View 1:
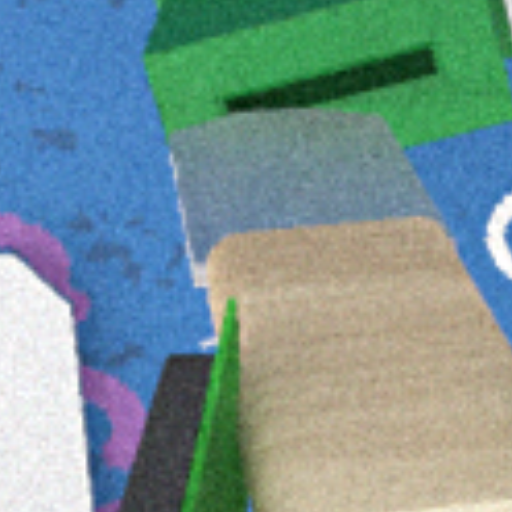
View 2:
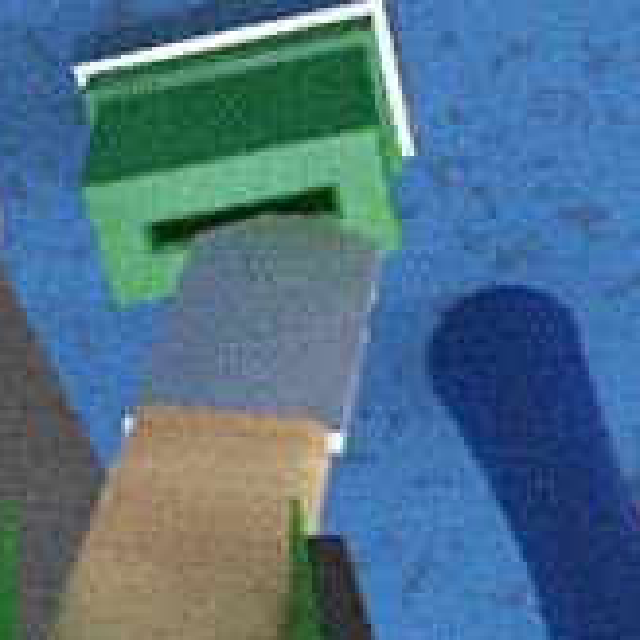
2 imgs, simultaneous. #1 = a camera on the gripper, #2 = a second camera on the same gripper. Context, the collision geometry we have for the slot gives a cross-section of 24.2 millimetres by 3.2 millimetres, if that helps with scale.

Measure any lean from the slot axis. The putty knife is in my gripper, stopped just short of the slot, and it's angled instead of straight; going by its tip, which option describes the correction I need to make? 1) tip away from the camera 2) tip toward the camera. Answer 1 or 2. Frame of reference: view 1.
2
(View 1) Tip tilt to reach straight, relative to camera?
4° toward the camera.
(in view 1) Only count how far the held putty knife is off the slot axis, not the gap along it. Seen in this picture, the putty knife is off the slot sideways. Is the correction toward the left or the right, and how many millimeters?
Toward the right, 6.6 mm
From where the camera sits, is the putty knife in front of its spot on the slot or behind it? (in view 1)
behind
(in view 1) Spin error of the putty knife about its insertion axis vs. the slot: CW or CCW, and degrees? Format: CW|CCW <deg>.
CW 13
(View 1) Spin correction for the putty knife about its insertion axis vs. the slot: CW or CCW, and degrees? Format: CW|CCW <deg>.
CCW 13
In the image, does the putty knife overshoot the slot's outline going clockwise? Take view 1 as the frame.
Yes.
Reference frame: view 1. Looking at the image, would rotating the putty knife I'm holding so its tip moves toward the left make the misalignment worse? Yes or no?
Yes
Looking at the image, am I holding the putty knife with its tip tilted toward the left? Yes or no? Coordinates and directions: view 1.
Yes
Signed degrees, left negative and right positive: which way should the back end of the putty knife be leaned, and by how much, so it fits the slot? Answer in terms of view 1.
-8°
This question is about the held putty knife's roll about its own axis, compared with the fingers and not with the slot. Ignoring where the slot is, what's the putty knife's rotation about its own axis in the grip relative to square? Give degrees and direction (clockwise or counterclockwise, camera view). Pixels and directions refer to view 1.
2° counterclockwise
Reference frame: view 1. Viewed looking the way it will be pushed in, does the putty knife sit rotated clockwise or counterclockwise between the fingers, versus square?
counterclockwise
